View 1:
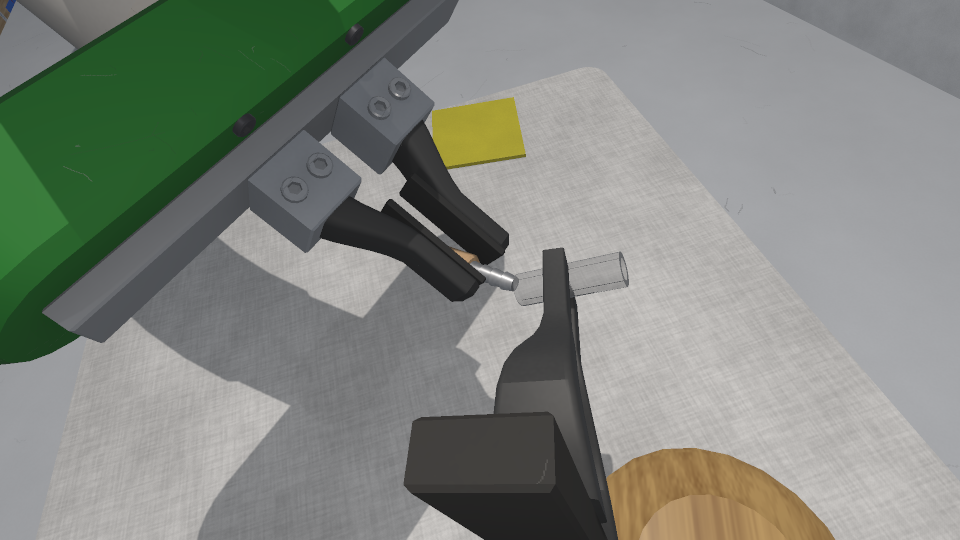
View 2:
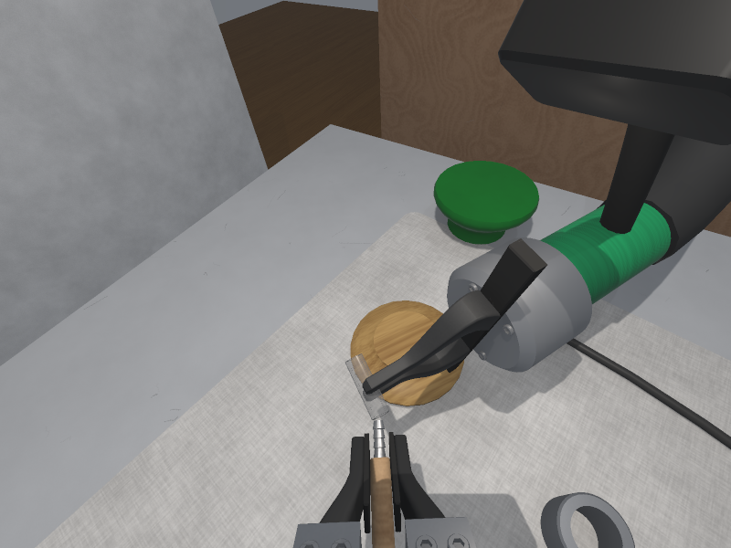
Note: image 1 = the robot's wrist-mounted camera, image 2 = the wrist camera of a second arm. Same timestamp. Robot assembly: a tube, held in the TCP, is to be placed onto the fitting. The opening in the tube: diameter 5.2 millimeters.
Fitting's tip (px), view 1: x=515, y=284
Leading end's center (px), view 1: x=519, y=290
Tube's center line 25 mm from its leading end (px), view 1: x=620, y=269
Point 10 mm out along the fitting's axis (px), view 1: x=550, y=296
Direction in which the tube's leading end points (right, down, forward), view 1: [-0.88, 0.20, 0.44]
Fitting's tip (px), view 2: x=378, y=420
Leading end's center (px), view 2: x=380, y=415
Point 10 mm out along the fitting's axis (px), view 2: x=377, y=395
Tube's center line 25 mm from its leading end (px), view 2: x=354, y=359
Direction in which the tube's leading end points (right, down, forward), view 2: [0.45, 0.86, -0.25]
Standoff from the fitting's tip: 1.9 mm
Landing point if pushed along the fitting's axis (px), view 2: x=381, y=420
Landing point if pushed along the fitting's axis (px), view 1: x=512, y=287
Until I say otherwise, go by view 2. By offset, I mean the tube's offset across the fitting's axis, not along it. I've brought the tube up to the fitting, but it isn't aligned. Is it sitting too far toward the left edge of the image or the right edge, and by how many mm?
The right edge, 1.2 mm
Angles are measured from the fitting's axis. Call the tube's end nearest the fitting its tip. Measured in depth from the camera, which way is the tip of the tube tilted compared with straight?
Away from the camera
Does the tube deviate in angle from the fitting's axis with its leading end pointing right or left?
Right
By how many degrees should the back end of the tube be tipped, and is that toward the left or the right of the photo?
25°, toward the right.
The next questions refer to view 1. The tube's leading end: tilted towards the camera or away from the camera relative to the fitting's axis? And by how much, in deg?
0 degrees
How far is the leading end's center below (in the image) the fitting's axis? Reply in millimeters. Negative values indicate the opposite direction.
1.1
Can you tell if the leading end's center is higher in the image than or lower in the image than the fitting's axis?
Lower
